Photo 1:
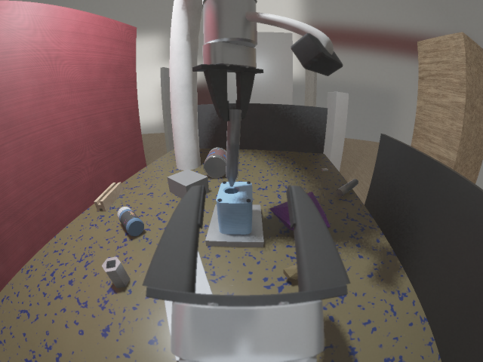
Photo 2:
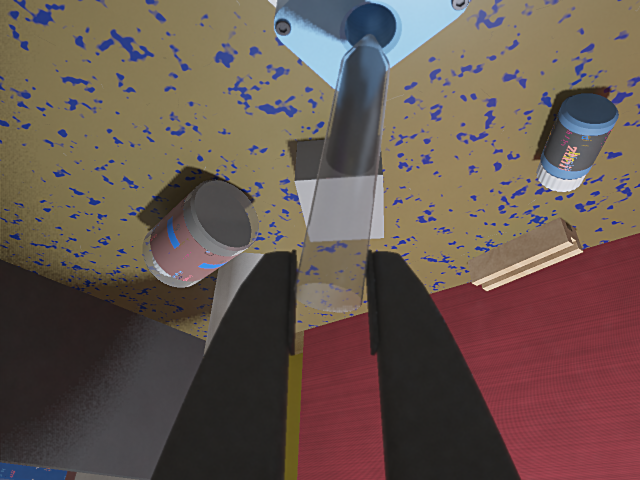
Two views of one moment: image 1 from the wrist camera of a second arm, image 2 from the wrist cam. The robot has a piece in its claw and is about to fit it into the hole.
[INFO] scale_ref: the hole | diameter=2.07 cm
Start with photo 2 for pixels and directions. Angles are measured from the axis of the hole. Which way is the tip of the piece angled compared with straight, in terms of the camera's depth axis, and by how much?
Toward the camera, 2°
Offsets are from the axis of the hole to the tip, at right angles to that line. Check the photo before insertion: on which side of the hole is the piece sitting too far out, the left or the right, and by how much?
The left, 0.6 mm
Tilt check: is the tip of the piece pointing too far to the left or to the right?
right
